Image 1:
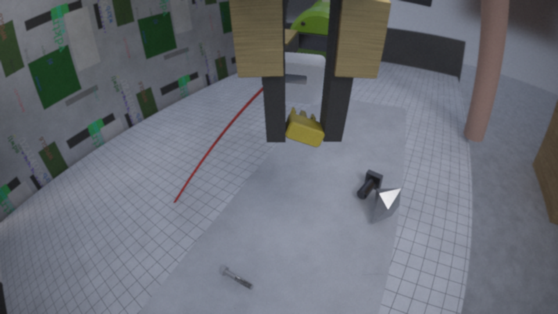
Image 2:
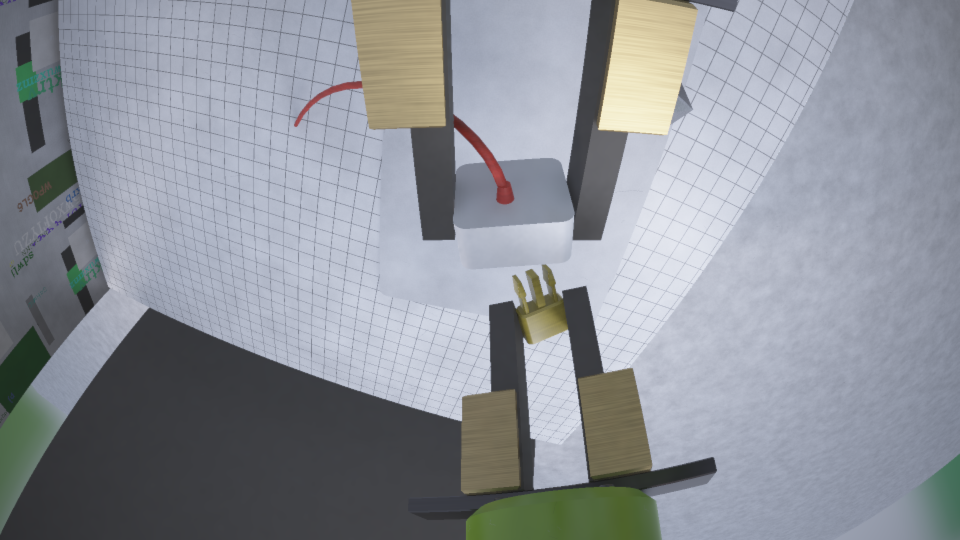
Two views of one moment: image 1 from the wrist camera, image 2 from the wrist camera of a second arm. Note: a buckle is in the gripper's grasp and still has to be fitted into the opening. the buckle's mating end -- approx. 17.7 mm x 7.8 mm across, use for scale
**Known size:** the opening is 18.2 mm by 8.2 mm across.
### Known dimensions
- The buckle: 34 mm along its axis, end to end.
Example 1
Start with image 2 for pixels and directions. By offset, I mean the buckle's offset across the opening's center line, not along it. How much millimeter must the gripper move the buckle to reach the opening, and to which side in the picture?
8.7 mm to the left

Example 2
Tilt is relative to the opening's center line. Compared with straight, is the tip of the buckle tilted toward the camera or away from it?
The tip is tilted 18° away from the camera.

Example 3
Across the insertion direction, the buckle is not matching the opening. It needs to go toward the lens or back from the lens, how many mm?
Toward the lens, 11.1 mm.

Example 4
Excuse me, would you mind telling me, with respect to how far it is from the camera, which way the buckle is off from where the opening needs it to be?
Too far from the camera

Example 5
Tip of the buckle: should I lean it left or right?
Right.
